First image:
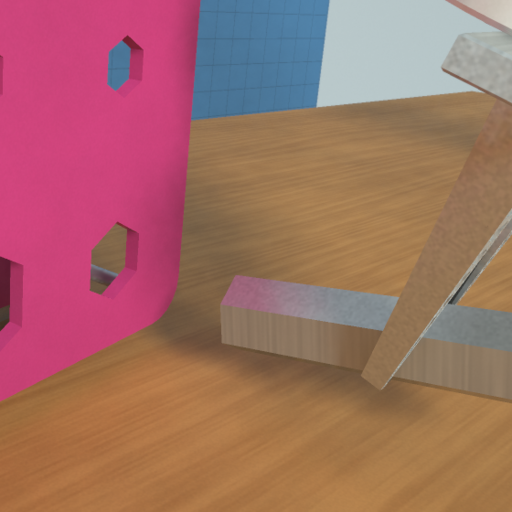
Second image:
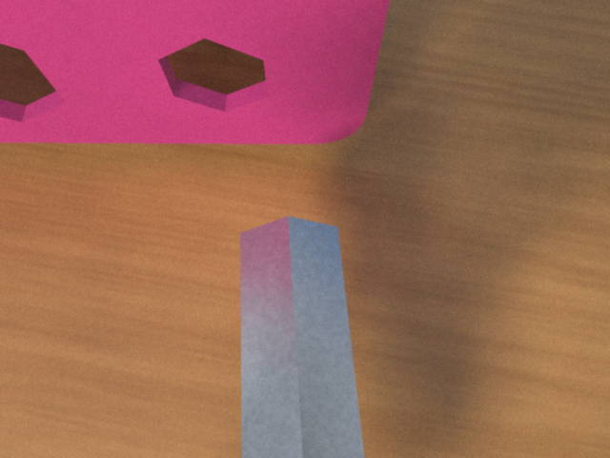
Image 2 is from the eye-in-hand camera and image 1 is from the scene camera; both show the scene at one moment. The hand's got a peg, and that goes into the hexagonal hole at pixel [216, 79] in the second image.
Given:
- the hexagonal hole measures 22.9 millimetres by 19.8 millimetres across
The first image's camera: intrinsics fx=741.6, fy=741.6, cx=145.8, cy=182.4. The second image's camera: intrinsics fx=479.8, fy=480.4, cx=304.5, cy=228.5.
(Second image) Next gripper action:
Tilt the peg's rear end 3.4 degrees to the left and 8.9 degrees away from the viewer, pivoting on its tip. Move the peg 16 mm to the left and 8 mm toward the viewer. Then slide it straight in.
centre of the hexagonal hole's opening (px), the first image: (115, 261)
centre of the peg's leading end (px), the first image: (237, 312)
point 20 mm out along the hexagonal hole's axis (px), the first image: (173, 282)
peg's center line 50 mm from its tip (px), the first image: (431, 345)
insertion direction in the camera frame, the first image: [-0.78, -0.21, 0.59]
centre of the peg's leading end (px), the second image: (290, 242)
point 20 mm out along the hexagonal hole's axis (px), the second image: (208, 169)
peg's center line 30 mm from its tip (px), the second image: (300, 403)
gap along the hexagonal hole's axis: 31 mm
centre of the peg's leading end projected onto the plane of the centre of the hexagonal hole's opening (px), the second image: (292, 107)
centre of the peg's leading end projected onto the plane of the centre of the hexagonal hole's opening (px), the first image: (146, 279)
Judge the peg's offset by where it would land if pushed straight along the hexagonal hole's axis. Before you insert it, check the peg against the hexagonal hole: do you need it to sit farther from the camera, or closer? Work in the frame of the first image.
Closer
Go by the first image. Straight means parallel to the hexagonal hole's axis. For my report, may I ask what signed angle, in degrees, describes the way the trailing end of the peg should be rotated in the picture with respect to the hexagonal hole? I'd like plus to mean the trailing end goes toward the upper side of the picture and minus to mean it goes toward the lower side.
-9.6°
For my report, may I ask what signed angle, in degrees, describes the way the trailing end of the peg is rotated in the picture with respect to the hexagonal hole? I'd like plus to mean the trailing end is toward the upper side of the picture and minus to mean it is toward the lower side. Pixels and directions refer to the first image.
+9.6°
